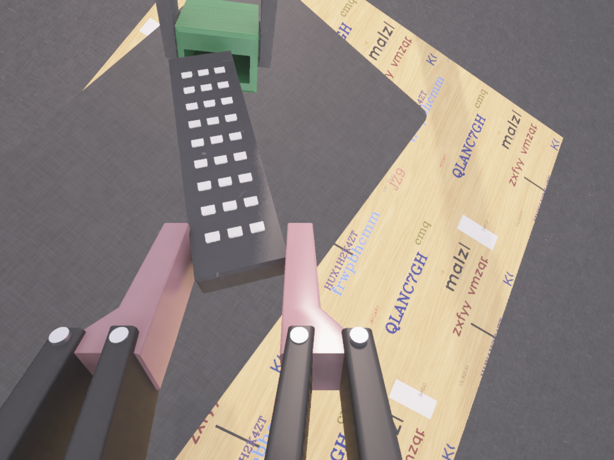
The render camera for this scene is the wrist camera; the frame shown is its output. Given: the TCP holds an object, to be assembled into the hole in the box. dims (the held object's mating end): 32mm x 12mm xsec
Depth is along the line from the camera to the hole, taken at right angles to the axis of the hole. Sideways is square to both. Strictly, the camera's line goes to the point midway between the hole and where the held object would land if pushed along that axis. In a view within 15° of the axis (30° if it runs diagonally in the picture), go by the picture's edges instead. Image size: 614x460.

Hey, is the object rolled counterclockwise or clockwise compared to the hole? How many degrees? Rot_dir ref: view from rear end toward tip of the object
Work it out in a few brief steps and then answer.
Across its tip, its midline runs from (173, 68) to (230, 60)
Matched to the hole, that would run from (172, 64) to (230, 64)
So it's rolled about 9° counterclockwise
Final answer: 9 degrees counterclockwise
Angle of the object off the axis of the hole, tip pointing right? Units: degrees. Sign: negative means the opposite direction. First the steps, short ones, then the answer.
Tip at (202, 64)
50 mm back along its center line: (215, 127)
If it were straight, that would be at (190, 112)
The difference has a component of 27.0 px right
At about 2.36 px/mm, that's 27.0 / 2.36 = 11.4 mm
Its rear end leans asin(11.4 / 50) = 13° that way, so its tip points left
Final answer: -13
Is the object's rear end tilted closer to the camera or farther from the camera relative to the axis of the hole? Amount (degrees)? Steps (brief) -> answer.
Tip at (202, 64)
50 mm back along its center line: (215, 127)
If it were straight, that would be at (190, 112)
The difference has a component of 9.9 px farther from the camera
At about 1.94 px/mm, that's 9.9 / 1.94 = 5.1 mm
Its rear end leans asin(5.1 / 50) = 6° that way, so its tip points closer to the camera
Final answer: 6 degrees farther
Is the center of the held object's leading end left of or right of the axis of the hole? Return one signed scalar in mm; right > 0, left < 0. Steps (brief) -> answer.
Tip at (202, 64), hole at (218, 67)
Gap along the axis ≈ 13.4 mm
Pushed straight in, it lands at (204, 54)
Its miss has a component of 15.7 px left
Scale that way ≈ 1.89 px/mm
Offset = 15.7 / 1.89 = 8.3 mm
Final answer: -8.3
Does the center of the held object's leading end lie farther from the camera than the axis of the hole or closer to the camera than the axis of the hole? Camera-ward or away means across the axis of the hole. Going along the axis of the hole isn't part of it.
closer
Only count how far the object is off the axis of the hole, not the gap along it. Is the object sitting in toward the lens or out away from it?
in
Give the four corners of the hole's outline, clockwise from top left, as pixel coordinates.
(183, 49), (250, 55), (249, 83), (186, 78)
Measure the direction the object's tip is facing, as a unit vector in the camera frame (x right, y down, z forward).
[-0.27, -0.82, 0.51]
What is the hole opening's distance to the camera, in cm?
23.2 cm
